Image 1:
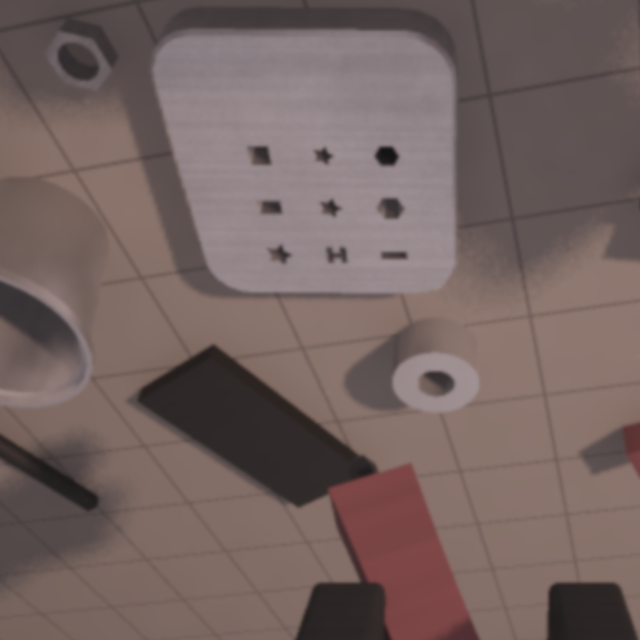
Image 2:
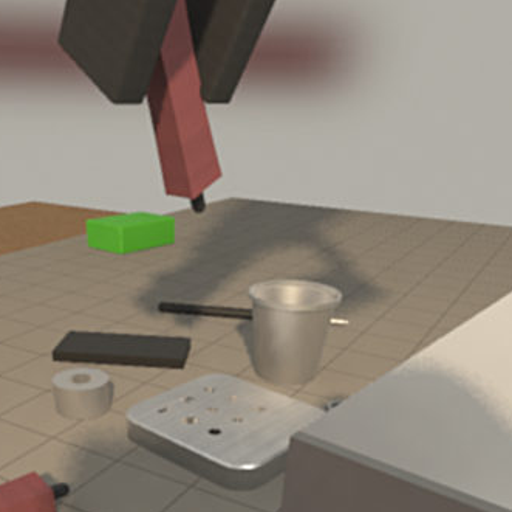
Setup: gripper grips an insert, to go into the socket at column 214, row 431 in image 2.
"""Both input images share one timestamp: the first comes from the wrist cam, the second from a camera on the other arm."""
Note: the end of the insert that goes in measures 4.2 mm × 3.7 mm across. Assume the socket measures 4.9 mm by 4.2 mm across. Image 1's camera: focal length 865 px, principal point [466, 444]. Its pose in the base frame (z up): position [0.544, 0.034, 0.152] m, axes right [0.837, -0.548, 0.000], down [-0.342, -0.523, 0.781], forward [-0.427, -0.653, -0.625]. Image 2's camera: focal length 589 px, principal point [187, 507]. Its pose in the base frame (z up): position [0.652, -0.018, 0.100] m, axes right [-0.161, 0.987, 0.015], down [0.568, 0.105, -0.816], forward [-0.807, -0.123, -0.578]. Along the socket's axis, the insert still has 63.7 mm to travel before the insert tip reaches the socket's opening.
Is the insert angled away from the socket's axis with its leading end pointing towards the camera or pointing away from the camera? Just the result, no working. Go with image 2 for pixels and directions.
away
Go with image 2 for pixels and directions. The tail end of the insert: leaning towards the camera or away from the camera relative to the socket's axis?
towards
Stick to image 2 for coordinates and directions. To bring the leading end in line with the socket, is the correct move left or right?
right
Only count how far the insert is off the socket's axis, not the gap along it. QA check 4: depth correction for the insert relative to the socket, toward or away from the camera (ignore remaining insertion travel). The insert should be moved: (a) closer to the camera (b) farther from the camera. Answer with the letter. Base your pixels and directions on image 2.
a
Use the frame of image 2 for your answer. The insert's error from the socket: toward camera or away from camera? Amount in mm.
Away from camera, 7 mm.
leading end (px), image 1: [359, 460]
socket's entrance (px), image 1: [386, 156]
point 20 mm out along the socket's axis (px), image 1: [380, 223]
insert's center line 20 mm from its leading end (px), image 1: [402, 568]
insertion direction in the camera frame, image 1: [0.00, -0.78, 0.63]
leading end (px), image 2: [199, 211]
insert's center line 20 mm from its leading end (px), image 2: [182, 131]
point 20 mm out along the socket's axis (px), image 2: [217, 373]
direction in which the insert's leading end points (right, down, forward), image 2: [0.23, 0.60, 0.76]
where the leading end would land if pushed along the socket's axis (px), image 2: [194, 420]
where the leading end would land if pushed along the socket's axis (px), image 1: [384, 202]
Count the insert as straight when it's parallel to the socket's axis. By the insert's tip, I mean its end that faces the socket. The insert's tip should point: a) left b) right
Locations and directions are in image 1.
b
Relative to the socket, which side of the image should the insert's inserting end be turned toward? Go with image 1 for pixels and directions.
Right
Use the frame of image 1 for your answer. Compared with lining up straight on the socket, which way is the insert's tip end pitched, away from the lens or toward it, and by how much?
Away from the lens, 4°
